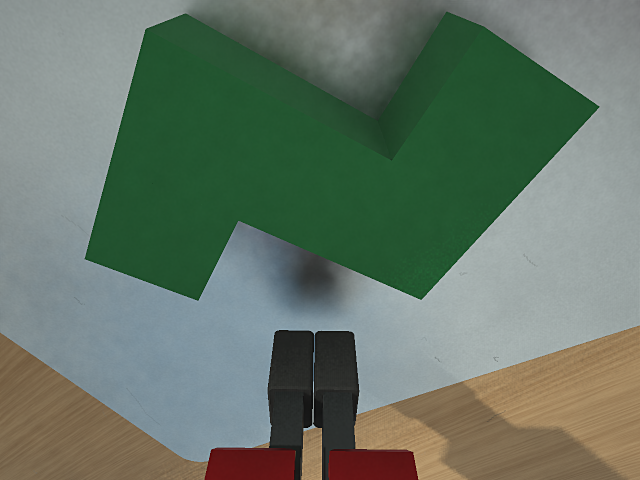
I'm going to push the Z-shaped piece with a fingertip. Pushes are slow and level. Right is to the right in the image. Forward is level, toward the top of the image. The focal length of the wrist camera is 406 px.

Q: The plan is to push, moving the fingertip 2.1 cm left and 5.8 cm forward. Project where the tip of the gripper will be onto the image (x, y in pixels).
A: [212, 168]

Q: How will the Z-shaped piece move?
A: It slides, and turns clockwise by about 25° (seen from above).
